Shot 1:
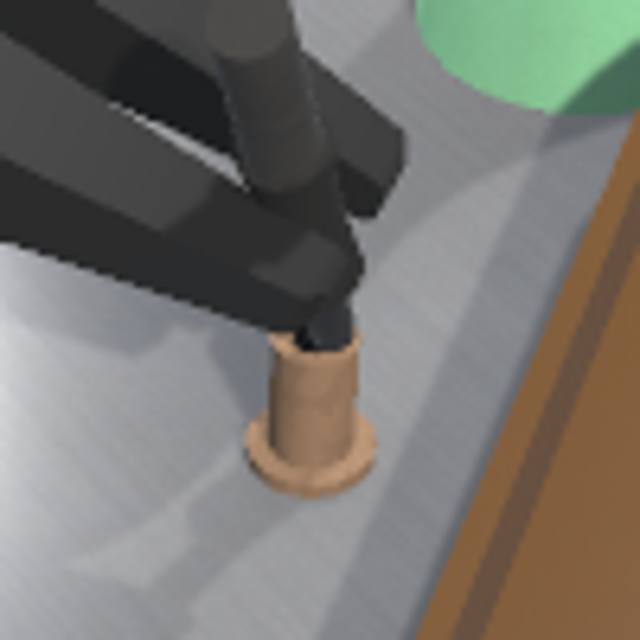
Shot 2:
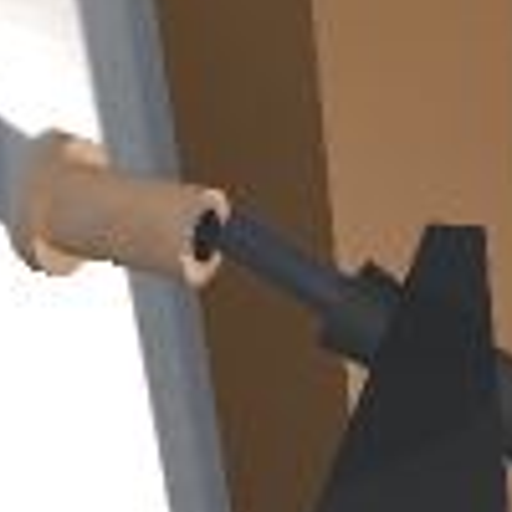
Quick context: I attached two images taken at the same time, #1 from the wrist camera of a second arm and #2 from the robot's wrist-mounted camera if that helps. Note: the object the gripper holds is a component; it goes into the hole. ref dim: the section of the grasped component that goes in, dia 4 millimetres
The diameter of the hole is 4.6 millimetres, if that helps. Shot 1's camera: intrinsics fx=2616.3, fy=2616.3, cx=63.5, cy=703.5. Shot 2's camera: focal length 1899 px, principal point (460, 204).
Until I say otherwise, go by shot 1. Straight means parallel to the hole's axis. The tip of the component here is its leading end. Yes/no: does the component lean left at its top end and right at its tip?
yes
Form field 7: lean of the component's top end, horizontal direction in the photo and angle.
Left, 8.7°
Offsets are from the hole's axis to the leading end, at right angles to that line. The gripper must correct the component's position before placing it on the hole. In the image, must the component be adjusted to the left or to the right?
To the left
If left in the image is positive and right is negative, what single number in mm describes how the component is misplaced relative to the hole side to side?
-1.5 mm
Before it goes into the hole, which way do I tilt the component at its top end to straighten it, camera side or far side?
Far side
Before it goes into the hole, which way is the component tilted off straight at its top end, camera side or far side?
Camera side
